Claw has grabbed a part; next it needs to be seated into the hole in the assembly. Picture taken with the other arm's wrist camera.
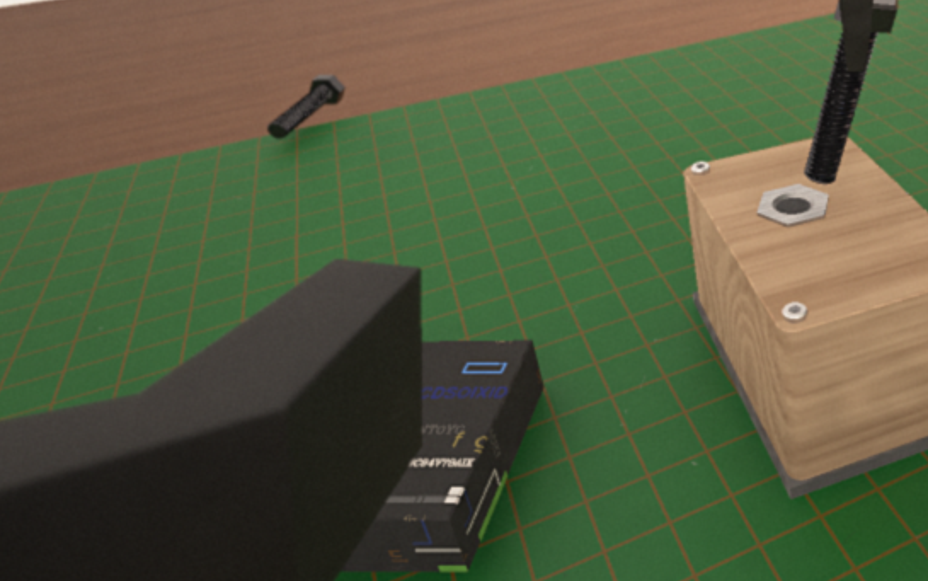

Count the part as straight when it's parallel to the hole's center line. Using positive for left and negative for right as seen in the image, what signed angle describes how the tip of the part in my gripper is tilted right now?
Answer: 15.5°
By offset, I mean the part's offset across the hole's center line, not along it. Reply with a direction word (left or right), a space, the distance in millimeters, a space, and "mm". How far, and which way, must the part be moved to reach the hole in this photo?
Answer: left 8 mm
